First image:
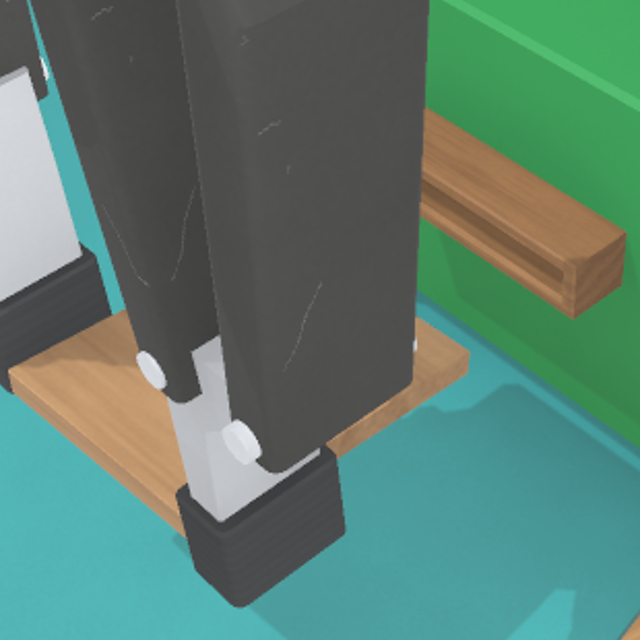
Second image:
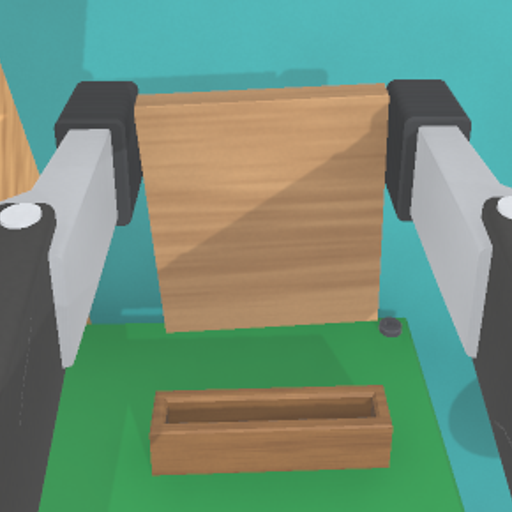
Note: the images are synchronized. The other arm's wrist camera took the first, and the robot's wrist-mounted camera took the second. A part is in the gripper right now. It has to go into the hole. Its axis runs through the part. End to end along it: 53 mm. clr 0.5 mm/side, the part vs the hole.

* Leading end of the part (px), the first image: (372, 296)
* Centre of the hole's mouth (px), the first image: (463, 221)
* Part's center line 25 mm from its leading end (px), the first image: (251, 367)
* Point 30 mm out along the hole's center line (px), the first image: (322, 311)
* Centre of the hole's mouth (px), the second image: (271, 407)
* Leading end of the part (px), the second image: (272, 318)
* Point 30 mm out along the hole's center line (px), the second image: (272, 290)
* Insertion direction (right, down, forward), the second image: [-0.02, 0.93, 0.37]
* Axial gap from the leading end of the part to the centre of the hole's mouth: 20 mm
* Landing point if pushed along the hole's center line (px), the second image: (271, 393)
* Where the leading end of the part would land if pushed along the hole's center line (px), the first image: (463, 238)
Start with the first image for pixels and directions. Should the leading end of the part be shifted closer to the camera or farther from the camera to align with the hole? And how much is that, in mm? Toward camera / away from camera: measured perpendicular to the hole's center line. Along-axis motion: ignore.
3 mm closer
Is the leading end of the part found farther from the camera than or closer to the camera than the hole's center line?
Farther
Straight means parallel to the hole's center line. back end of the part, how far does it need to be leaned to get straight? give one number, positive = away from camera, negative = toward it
+7°
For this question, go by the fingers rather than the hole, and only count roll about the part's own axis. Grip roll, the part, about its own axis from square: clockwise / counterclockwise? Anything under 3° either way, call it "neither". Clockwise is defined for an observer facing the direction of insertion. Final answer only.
neither
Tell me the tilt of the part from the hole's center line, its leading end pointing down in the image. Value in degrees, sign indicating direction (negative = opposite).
2
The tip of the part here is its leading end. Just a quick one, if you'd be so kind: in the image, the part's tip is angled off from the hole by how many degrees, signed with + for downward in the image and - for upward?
+2°
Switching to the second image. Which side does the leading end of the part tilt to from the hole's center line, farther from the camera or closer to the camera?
Farther
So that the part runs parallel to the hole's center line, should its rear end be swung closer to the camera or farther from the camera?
Farther
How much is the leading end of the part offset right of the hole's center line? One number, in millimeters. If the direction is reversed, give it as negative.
0
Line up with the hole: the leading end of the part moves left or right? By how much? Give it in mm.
0 mm
